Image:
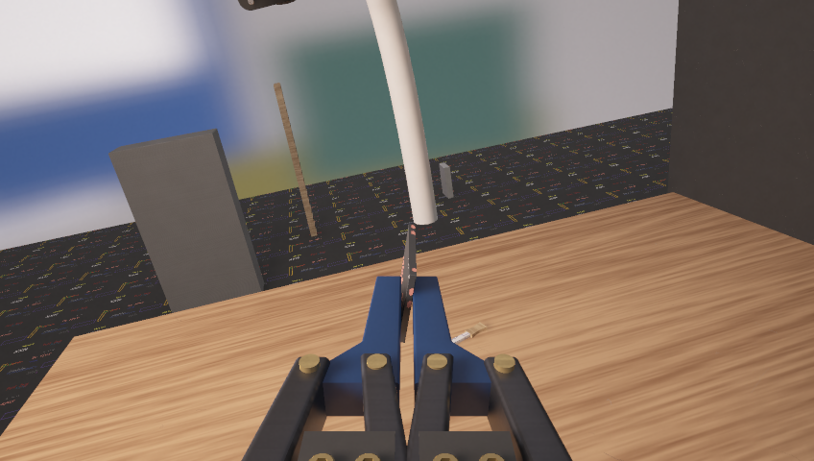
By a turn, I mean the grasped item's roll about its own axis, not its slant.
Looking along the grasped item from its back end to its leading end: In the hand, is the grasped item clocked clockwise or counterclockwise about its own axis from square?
clockwise
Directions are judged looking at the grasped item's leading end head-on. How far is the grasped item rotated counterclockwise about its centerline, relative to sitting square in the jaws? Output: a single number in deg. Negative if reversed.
+8
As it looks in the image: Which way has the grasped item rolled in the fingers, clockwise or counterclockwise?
clockwise
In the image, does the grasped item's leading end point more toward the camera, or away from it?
away
